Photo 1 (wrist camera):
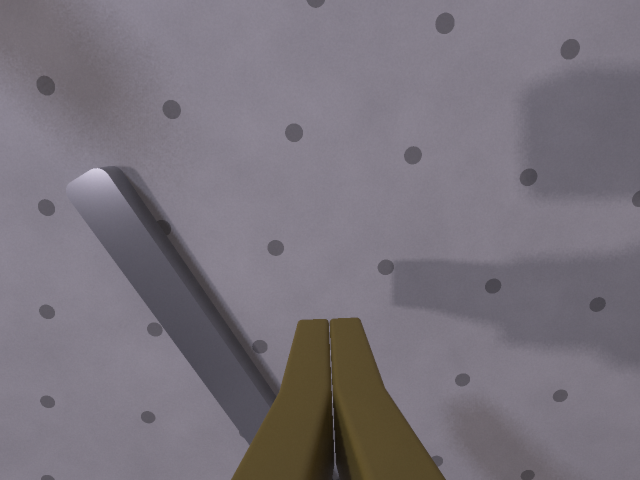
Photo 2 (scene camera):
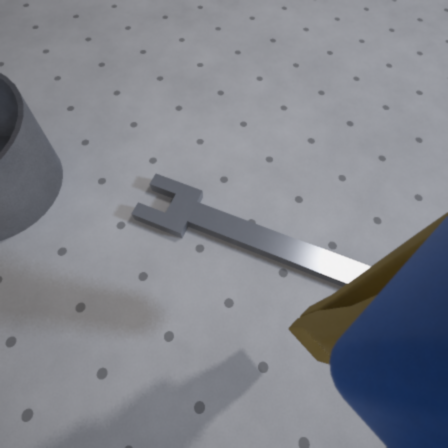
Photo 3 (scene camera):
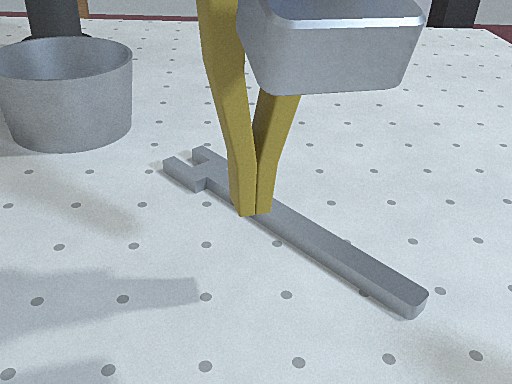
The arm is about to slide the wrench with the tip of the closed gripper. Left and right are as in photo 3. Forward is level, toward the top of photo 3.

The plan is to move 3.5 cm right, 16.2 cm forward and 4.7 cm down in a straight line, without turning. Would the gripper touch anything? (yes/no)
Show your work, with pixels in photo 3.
Path of the gripper's tip: [249, 203] to [290, 142]
Height above the table: 5.9 cm to 1.2 cm
Nothing is in the way.
Answer: no
